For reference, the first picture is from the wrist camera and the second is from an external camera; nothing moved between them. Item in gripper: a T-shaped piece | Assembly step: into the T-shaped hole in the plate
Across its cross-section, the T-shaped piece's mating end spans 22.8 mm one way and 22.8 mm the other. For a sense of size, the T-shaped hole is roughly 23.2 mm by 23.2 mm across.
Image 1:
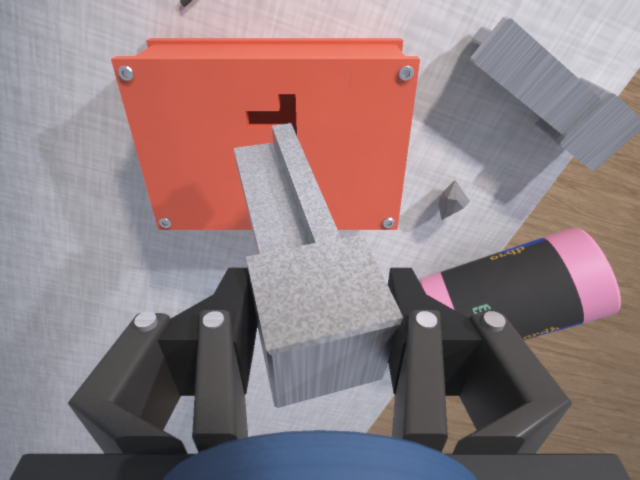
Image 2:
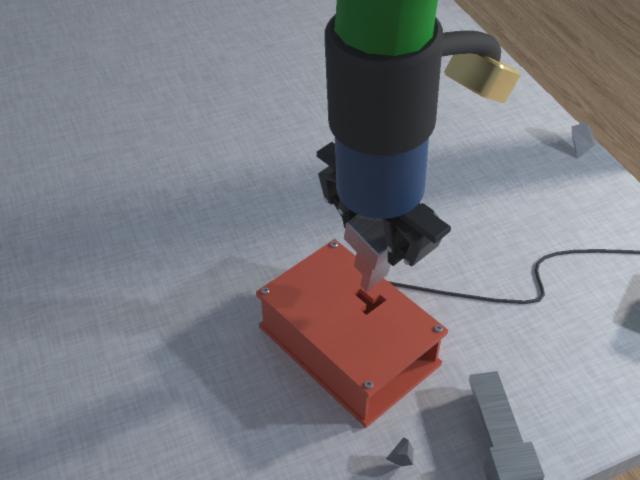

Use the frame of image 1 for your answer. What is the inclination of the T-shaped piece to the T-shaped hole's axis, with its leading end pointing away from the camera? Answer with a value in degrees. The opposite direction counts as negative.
-6
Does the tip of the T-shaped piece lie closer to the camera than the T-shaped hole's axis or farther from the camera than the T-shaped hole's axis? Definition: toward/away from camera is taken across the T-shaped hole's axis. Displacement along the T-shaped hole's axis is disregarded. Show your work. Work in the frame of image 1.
Image 1: leading end at (263, 150), T-shaped hole at (271, 119)
Image 2: leading end at (367, 273), T-shaped hole at (366, 299)
Let g be the gap along the axis, d the offset away from image 1's camera, and s the offset to the right in image 1
s ≈ 0.2 mm
In image 1 it looks 12.4 mm out along the axis: 0.35 g + 0.94 d = 12.4
In image 2 it looks 19.9 mm out along the axis: 0.63 g - 0.37 d - 0.69 s = 19.9
Solving: g = 32.5 mm, d = 1.1 mm
Answer: Farther
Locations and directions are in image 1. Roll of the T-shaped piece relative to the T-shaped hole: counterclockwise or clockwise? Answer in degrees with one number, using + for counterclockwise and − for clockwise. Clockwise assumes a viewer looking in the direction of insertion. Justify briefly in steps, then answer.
Across its leading end, its midline runs from (237, 154) to (288, 147)
Matched to the T-shaped hole, that would run from (237, 154) to (288, 147)
So it's rolled about 0°
Answer: 0
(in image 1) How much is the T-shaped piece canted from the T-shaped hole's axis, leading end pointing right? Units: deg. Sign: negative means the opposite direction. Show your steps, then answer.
Leading end at (263, 150)
50 mm back along its center line: (292, 239)
If it were straight, that would be at (244, 217)
The difference has a component of 53.4 px right
At about 3.24 px/mm, that's 53.4 / 3.24 = 16.5 mm
Its tail end leans asin(16.5 / 50) = 19° that way, so its leading end points left
Answer: -19
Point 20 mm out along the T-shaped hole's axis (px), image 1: (266, 135)
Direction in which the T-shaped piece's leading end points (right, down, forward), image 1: [-0.28, -0.71, 0.64]
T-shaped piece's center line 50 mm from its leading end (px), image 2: (373, 249)
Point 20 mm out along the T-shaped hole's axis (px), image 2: (367, 283)
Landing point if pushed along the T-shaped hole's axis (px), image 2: (365, 299)
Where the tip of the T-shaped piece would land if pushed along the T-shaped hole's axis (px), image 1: (271, 122)
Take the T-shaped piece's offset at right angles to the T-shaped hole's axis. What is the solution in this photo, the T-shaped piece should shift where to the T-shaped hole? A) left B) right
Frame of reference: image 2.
B
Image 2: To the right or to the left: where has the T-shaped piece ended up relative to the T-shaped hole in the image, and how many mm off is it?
To the left, 1.0 mm
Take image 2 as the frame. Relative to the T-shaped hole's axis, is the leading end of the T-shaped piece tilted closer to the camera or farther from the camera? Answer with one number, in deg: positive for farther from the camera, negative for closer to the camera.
20
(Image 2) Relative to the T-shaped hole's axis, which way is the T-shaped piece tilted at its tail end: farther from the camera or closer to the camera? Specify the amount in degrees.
Closer, 20°
